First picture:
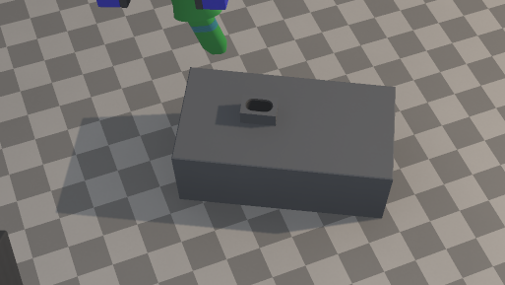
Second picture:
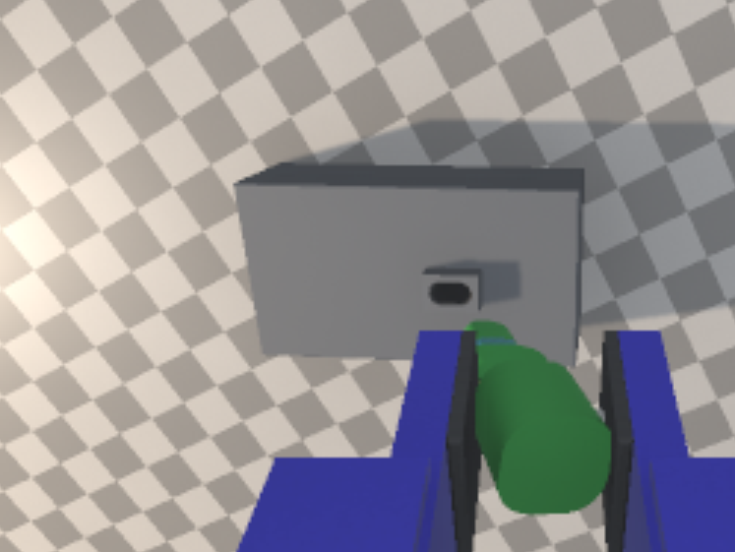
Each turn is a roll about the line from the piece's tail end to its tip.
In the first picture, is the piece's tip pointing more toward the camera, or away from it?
Away
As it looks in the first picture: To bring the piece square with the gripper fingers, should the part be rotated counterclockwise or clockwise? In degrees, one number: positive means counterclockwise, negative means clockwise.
10
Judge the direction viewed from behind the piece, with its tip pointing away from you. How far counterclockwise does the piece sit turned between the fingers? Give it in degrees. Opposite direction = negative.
-10
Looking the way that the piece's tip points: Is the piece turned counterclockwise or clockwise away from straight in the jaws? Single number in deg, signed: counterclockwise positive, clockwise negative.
-10
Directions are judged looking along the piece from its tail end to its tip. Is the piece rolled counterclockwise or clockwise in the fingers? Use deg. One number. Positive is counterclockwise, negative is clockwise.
-10
